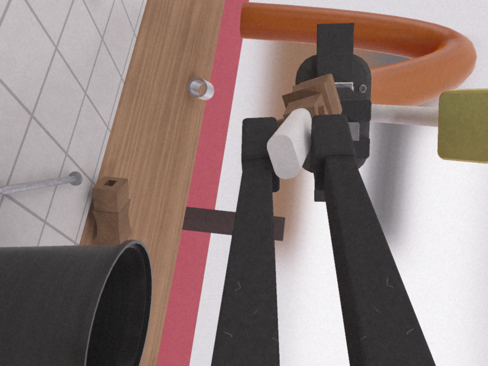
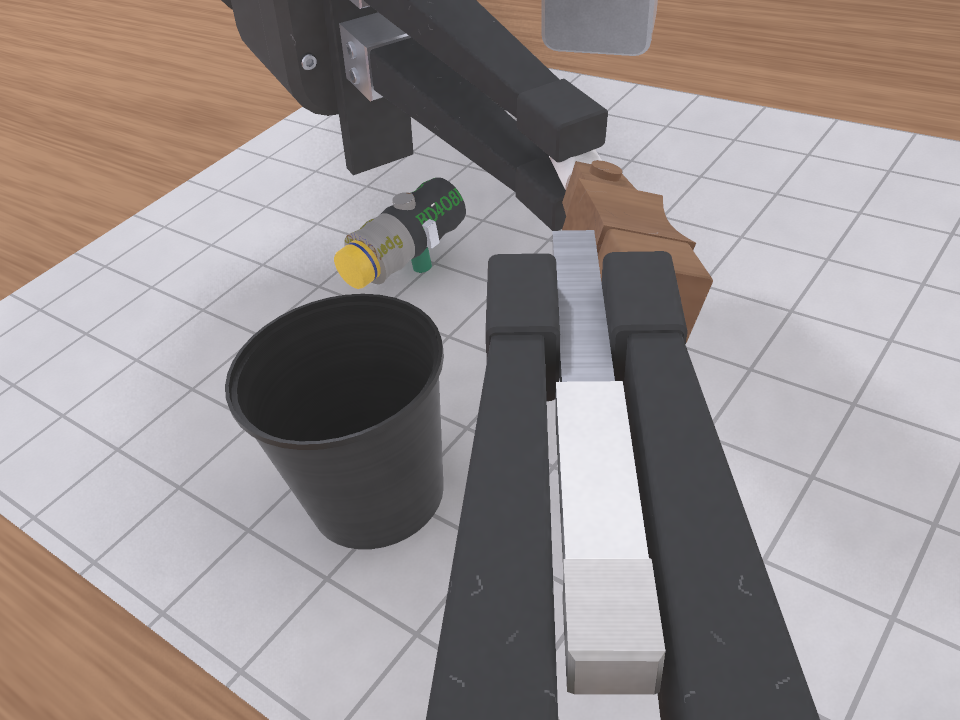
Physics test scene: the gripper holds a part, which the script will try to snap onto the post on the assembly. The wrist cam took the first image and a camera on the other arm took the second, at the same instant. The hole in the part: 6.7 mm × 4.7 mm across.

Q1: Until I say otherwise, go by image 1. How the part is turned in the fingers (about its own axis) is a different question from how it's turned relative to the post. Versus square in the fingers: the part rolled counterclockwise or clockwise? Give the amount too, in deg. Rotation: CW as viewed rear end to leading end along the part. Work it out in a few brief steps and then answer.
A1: Across its leading end, its midline runs from (315, 78) to (326, 116)
Square in the fingers, that would run from (320, 77) to (320, 116)
So it's rolled about 17° counterclockwise
Answer: counterclockwise, 17 degrees
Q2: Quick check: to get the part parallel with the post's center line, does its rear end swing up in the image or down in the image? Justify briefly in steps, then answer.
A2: Leading end at (320, 97)
50 mm back along its center line: (302, 126)
If it were straight, that would be at (313, 100)
The difference has a component of 26.2 px down in the image
At about 3.51 px/mm, that's 26.2 / 3.51 = 7.5 mm
Its rear end leans asin(7.5 / 50) = 9° that way, so its leading end points up in the image
Answer: up
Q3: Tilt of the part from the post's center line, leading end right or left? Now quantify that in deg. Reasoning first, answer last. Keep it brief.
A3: Leading end at (320, 97)
50 mm back along its center line: (302, 126)
If it were straight, that would be at (313, 100)
The difference has a component of 10.4 px left
At about 3.5 px/mm, that's 10.4 / 3.5 = 3.0 mm
Its rear end leans asin(3.0 / 50) = 3° that way, so its leading end points right
Answer: right, 3 degrees
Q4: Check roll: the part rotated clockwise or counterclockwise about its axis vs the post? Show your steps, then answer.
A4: Across its leading end, its midline runs from (315, 78) to (326, 116)
Matched to the post, that would run from (320, 77) to (320, 116)
So it's rolled about 17° counterclockwise
Answer: counterclockwise
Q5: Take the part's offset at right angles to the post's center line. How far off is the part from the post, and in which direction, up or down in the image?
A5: 13.7 mm up
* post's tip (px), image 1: (353, 132)
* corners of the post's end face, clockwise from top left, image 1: (348, 124), (359, 124), (359, 140), (348, 140)
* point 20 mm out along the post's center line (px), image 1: (355, 137)
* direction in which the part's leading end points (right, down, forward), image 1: [0.26, -0.34, 0.91]
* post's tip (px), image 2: (573, 242)
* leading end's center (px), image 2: (656, 306)
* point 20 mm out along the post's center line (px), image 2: (567, 183)
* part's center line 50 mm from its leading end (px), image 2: (590, 186)
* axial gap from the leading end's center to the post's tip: 1.7 mm
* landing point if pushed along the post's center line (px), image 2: (658, 312)
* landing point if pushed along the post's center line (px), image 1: (320, 97)
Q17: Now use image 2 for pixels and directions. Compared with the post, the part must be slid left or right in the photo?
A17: Left
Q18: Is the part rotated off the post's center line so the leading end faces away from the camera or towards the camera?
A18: towards
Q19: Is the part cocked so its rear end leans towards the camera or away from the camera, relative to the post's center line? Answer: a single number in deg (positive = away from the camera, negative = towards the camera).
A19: +2
